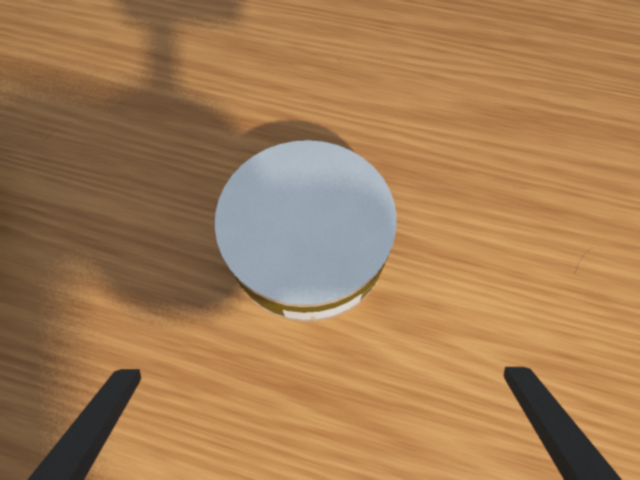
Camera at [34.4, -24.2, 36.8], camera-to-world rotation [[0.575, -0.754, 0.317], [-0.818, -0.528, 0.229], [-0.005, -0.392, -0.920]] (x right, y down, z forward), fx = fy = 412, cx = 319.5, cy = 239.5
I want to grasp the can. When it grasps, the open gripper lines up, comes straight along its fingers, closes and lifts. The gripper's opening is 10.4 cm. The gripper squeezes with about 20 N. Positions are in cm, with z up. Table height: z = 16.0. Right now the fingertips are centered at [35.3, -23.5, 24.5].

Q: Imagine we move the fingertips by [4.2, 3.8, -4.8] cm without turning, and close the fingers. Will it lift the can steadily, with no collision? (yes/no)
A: no

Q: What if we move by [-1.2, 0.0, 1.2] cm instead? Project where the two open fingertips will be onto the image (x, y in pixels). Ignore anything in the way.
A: [88, 408] and [502, 406]
